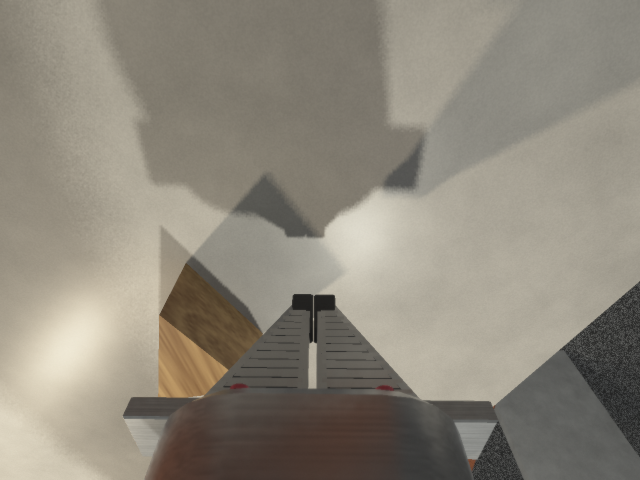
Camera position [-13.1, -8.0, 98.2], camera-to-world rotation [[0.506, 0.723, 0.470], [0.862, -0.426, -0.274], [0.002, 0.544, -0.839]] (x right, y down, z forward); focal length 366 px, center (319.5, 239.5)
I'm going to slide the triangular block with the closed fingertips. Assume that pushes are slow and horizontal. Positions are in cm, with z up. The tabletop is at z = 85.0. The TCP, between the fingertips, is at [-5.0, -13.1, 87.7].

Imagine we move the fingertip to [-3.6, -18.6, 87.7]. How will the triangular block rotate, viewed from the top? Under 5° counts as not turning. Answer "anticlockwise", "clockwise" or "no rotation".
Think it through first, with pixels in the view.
The push goes from [313, 301] to [224, 368].
In the view, it goes mostly left.
The center of mass is at [202, 341]. Projected to the push's height, it's at [195, 360].
The push's line passes below the center of mass.
Pushing left, below the center of mass, turns it clockwise.
Answer: clockwise

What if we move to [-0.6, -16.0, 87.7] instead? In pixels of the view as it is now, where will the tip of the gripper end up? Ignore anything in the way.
[307, 385]

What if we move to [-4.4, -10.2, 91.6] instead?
[411, 370]
